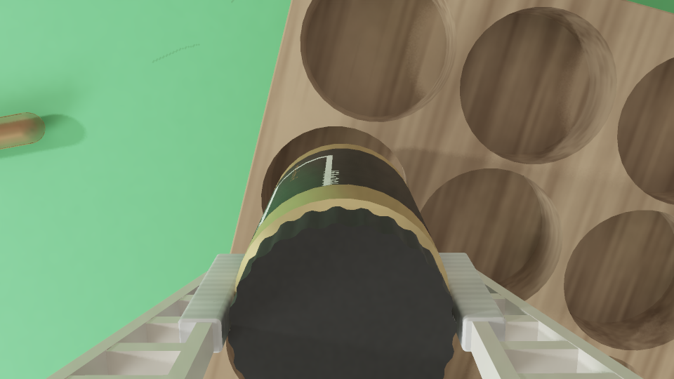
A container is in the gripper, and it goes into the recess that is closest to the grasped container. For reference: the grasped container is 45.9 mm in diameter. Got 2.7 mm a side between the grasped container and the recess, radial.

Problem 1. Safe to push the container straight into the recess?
No. Tilt the container's tail end 2° up in the image, pivoting on its leading end. Shift the container 2 mm left. Then slide it straight in.
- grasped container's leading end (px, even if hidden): (341, 211)
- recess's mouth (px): (335, 200)
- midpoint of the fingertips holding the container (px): (341, 266)
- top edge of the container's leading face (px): (341, 148)
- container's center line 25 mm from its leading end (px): (341, 235)
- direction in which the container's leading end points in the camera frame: [0.00, -0.23, 0.97]
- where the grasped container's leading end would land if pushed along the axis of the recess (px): (342, 205)
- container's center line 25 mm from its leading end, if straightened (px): (339, 231)
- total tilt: 3°
